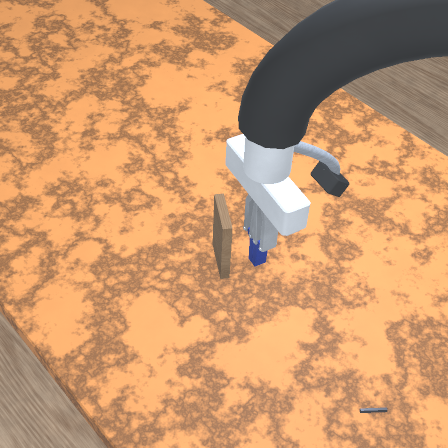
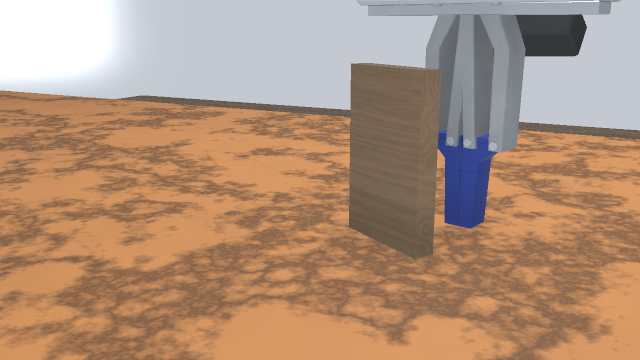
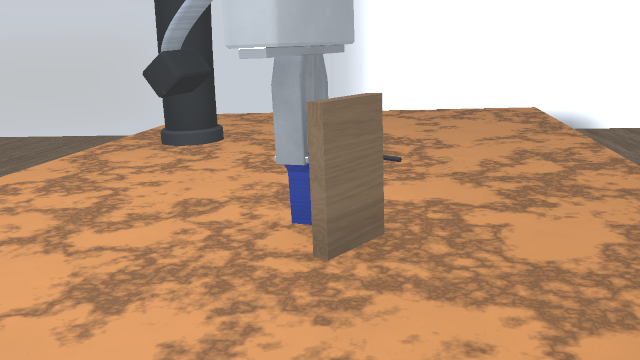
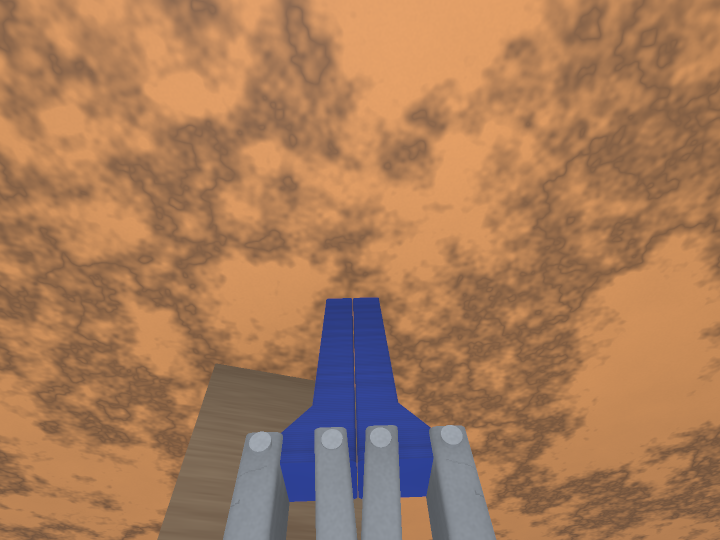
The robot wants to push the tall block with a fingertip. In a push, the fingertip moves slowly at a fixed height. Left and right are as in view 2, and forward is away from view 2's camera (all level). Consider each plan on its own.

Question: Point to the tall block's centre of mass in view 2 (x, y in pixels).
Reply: (390, 156)

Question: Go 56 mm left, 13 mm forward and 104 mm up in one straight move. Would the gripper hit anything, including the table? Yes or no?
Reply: Yes

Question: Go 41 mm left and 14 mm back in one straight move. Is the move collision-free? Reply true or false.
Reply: false

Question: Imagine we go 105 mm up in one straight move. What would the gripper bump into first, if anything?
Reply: Nothing
